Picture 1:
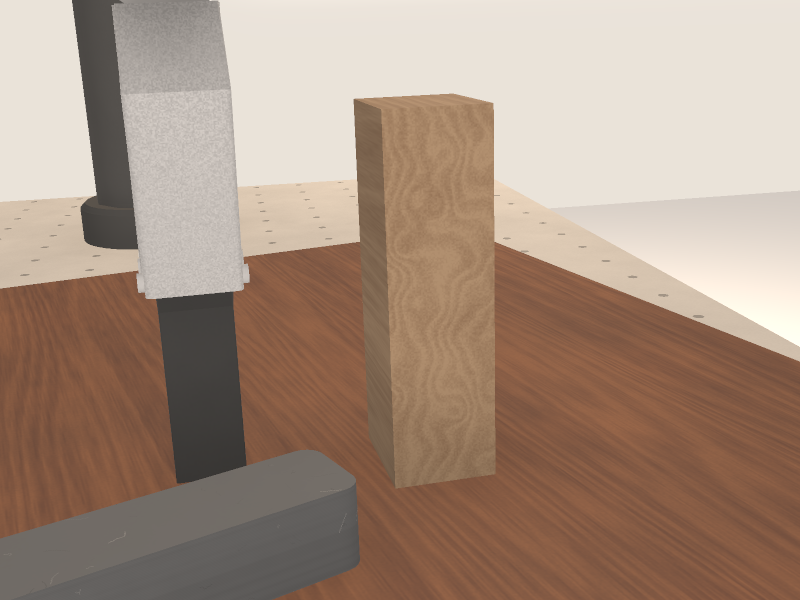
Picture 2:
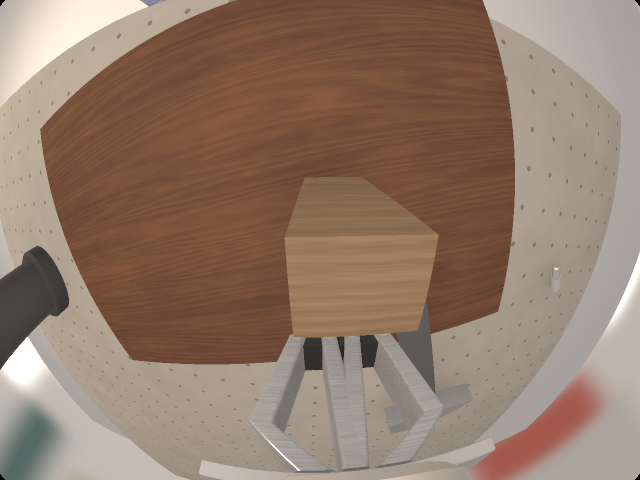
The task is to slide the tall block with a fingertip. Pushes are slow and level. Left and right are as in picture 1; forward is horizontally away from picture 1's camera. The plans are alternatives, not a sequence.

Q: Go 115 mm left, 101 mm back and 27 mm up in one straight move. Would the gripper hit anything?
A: No

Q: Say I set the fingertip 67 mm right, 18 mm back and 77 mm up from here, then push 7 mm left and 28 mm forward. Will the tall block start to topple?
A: Yes

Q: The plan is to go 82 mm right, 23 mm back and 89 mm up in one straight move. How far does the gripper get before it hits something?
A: About 58 mm
